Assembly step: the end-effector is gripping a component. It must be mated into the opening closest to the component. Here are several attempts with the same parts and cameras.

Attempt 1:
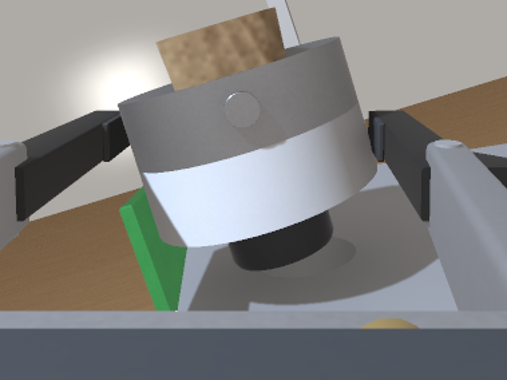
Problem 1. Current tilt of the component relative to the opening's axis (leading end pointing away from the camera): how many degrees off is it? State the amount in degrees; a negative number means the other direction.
-1
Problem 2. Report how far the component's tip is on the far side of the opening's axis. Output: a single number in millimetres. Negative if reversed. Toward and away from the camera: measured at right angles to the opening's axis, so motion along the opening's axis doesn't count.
-10.8

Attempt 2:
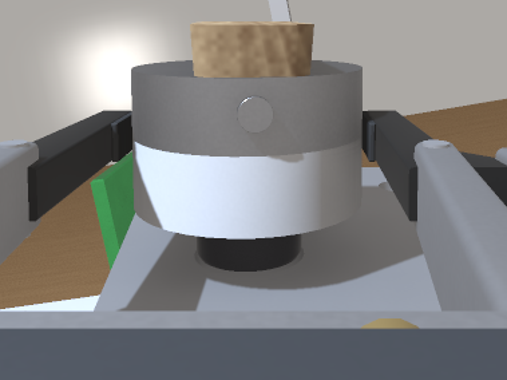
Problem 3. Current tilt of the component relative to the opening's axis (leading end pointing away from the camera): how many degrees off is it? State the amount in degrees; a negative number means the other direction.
0
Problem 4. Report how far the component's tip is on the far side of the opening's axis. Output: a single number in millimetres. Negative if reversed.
0.0

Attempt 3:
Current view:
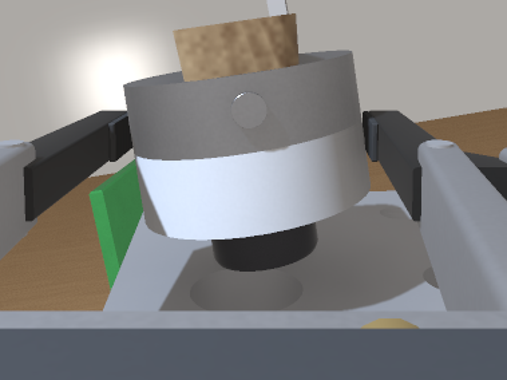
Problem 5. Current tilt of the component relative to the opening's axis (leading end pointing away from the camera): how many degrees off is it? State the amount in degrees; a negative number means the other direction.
-1
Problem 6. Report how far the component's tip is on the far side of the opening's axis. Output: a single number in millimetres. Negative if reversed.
4.7

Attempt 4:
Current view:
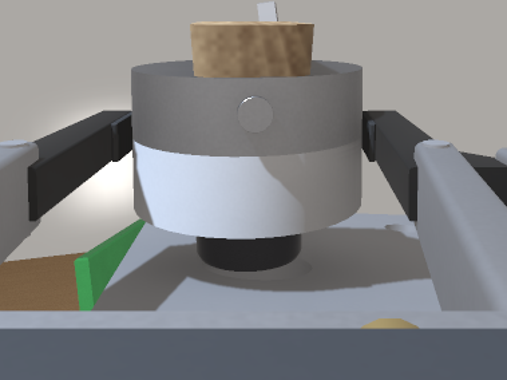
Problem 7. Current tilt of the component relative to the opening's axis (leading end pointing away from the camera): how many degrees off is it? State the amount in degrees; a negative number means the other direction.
9
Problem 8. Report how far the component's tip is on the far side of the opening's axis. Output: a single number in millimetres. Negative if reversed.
2.1

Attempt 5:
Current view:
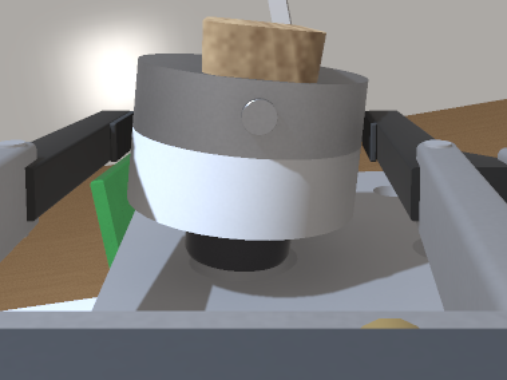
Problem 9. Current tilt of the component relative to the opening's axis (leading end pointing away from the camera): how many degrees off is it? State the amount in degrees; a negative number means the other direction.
1
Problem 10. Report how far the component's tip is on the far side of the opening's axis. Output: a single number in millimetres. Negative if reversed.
-2.0

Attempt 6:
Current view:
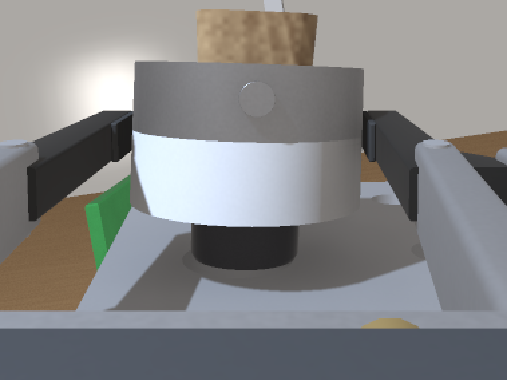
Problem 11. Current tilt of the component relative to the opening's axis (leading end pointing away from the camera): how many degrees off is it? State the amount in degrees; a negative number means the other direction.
-3
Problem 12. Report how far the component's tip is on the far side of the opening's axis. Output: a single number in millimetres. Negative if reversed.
-1.8

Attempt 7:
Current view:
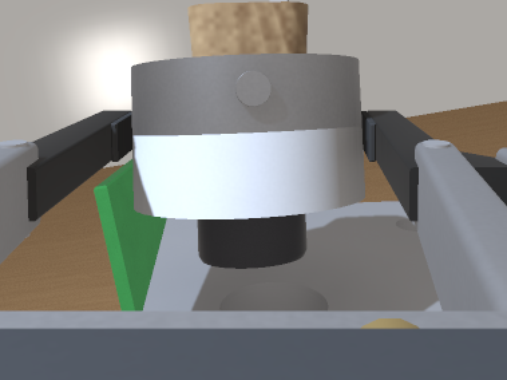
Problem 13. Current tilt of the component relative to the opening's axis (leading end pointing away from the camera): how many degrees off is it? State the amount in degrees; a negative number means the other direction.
-9
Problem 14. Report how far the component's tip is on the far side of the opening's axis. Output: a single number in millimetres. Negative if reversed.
-4.9

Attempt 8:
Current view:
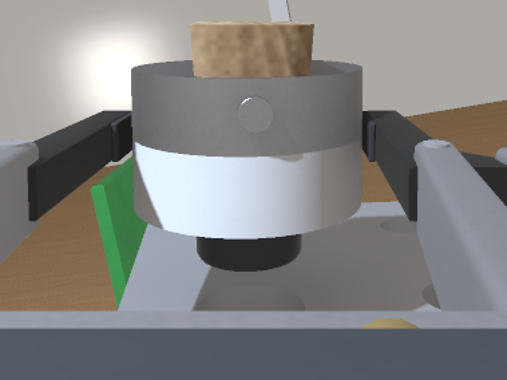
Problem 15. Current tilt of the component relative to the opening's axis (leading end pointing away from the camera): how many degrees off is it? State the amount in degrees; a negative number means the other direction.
0
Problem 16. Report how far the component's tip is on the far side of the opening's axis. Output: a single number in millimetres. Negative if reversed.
2.2
